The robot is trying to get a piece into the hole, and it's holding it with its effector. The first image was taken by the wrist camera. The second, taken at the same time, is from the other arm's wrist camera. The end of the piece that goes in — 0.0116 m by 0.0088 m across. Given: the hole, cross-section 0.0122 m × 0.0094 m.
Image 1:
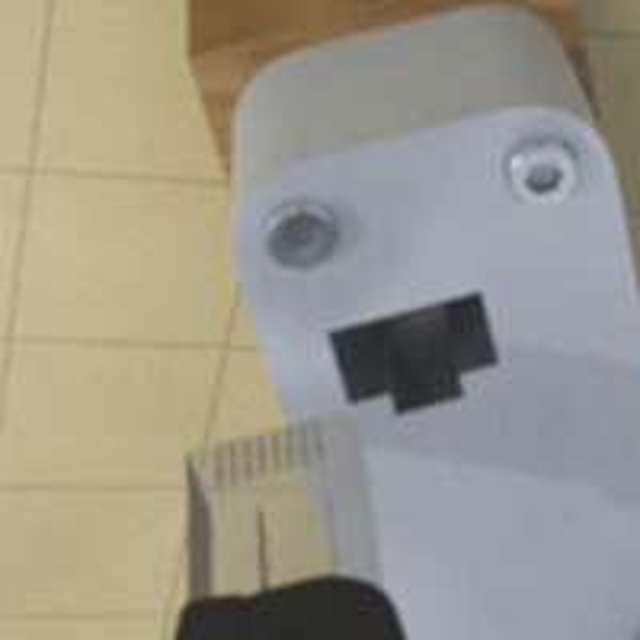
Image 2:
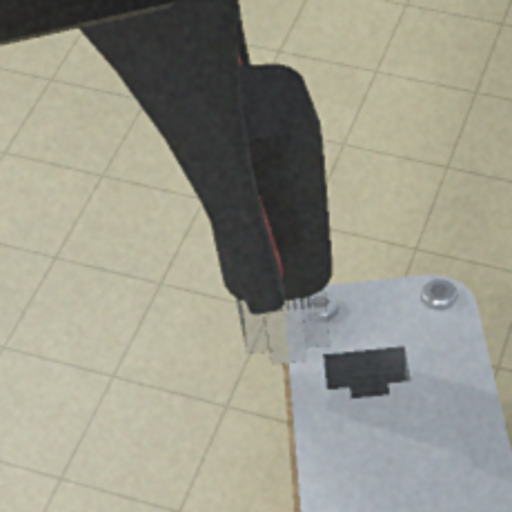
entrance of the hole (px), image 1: [414, 348]
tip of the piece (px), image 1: [278, 457]
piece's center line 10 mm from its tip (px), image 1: [287, 579]
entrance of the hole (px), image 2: [366, 367]
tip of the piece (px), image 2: [287, 331]
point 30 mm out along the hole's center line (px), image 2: [355, 201]
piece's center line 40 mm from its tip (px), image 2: [255, 112]
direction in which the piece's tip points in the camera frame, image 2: [0.01, 0.49, 0.87]
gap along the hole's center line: 0.85 cm
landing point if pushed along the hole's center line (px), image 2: [292, 373]
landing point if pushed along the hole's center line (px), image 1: [277, 380]
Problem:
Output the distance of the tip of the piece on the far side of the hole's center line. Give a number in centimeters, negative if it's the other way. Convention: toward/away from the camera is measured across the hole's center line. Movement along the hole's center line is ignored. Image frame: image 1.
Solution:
0.13
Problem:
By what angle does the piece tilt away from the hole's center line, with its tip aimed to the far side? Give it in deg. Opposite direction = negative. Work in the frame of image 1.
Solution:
-9
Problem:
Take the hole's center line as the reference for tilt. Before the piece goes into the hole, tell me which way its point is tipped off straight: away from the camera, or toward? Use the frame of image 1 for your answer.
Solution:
Toward
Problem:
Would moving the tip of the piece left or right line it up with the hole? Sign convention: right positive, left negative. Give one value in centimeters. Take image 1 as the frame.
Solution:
1.07
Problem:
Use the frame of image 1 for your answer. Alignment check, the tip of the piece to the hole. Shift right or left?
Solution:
right
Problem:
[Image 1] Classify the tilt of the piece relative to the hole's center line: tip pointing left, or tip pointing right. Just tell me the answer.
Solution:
left
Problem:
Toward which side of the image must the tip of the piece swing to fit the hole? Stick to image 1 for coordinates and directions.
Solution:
Right
